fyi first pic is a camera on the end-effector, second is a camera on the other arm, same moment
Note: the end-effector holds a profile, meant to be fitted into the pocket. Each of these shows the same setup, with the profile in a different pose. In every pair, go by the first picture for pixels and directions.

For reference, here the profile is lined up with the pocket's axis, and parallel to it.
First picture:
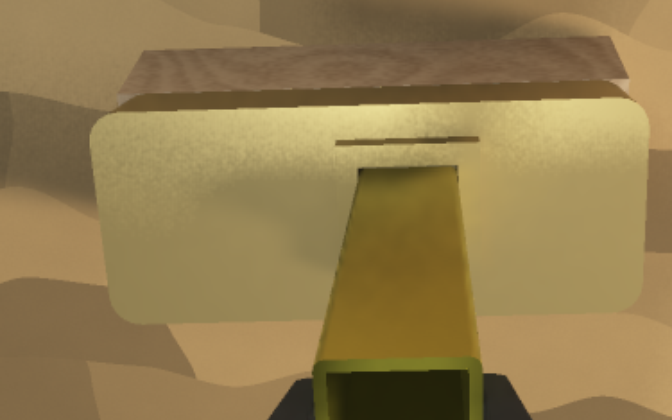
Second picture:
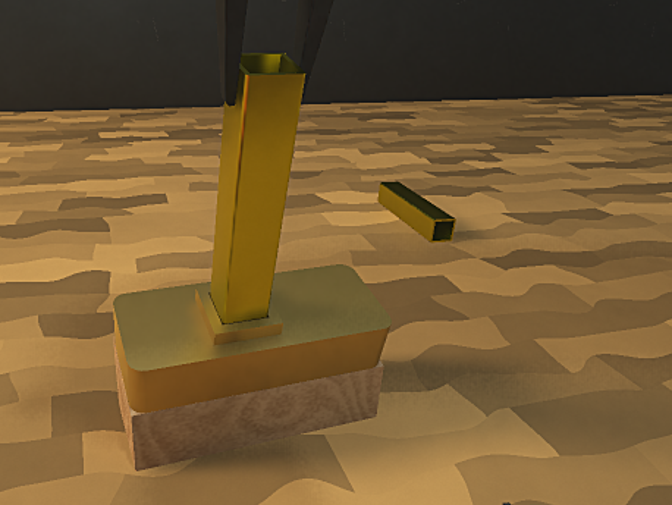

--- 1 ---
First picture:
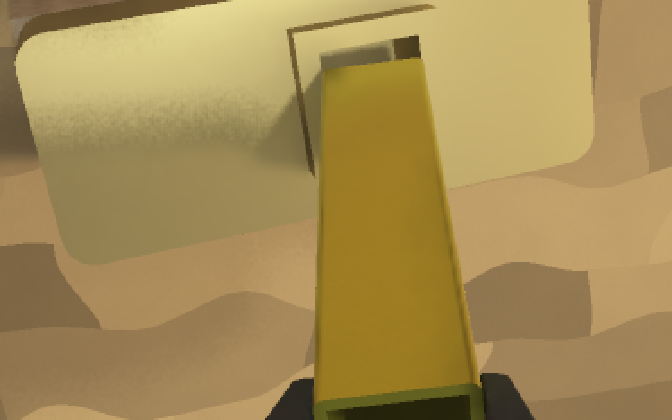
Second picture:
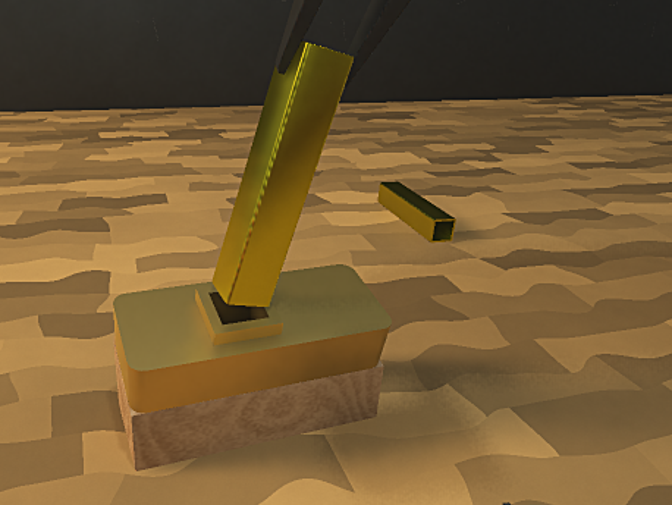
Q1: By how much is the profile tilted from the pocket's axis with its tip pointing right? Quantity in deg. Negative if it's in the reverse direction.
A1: 14
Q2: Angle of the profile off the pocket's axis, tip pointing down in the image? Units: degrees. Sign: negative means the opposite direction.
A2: -11
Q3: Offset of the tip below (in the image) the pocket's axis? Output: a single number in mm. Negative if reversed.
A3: 2.4
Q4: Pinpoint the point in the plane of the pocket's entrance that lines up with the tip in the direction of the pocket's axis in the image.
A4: (372, 107)

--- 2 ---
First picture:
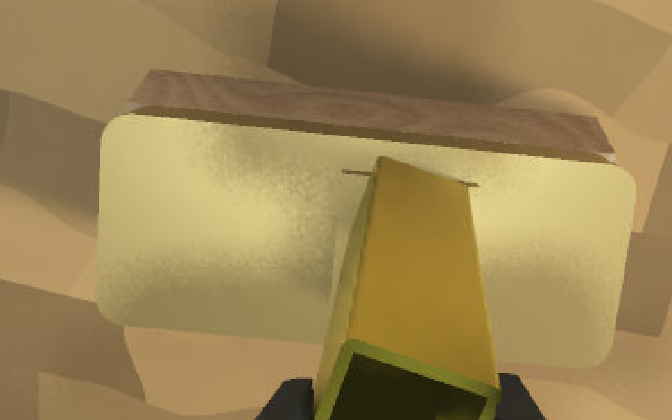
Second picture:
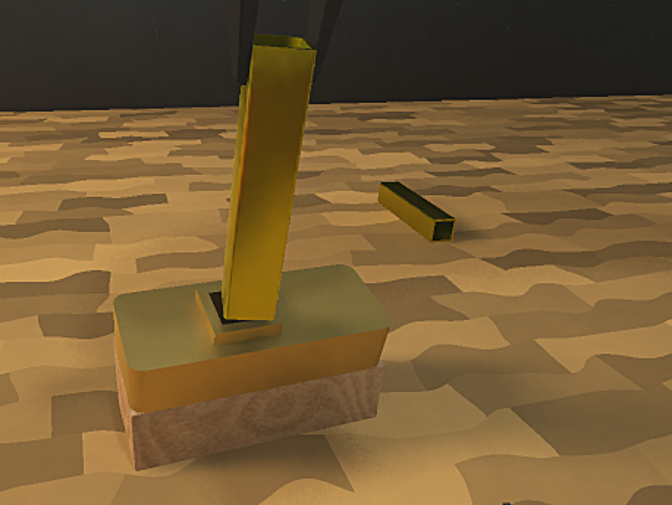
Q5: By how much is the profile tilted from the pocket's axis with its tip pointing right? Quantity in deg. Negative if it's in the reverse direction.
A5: 3
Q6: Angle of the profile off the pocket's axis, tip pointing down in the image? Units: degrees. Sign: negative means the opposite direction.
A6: -5
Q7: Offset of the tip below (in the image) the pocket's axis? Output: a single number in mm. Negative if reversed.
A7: -8.5
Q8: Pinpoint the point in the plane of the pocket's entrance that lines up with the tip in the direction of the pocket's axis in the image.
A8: (406, 209)

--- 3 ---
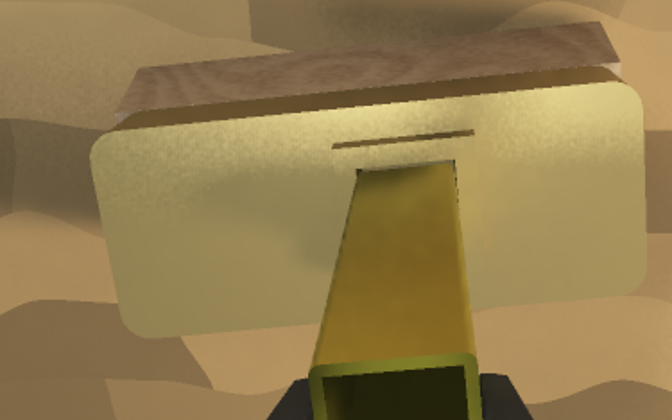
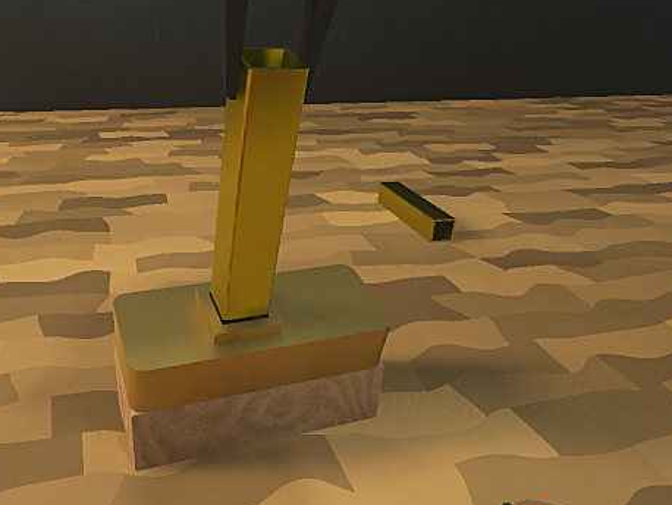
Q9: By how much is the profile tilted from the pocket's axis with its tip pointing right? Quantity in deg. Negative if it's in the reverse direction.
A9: 0
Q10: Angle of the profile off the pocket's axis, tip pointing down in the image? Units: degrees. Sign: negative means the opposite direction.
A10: 0
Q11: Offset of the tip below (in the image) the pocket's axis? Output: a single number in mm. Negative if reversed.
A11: 0.1
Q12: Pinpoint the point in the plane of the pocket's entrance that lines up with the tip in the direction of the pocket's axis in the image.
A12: (409, 212)

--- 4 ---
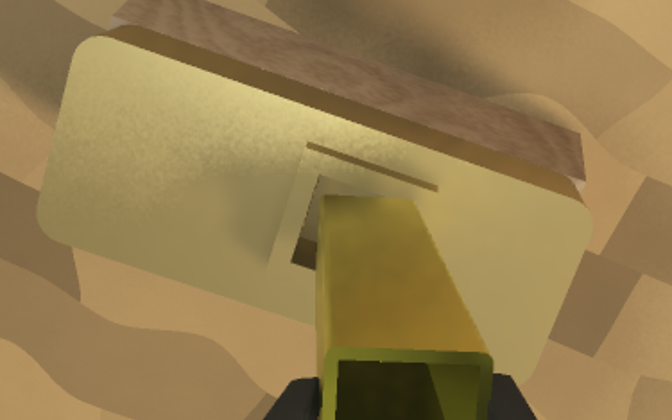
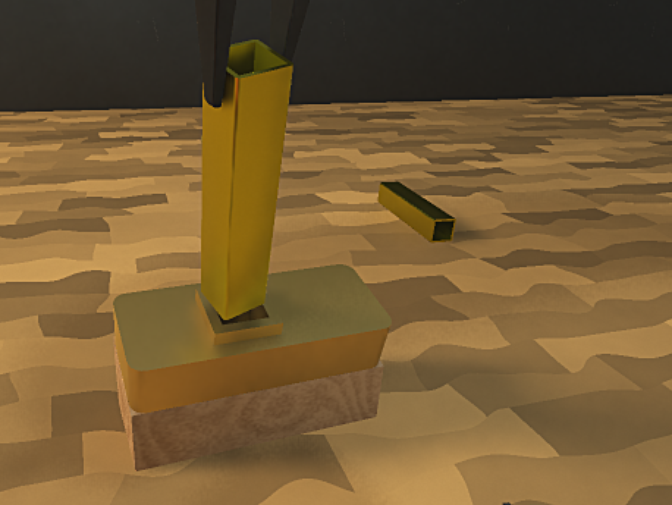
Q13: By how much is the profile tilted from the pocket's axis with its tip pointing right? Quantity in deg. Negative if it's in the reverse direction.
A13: -5
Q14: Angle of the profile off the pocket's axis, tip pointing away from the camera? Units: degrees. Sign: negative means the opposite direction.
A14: 5
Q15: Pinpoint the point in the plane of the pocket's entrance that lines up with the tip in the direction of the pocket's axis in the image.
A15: (366, 235)
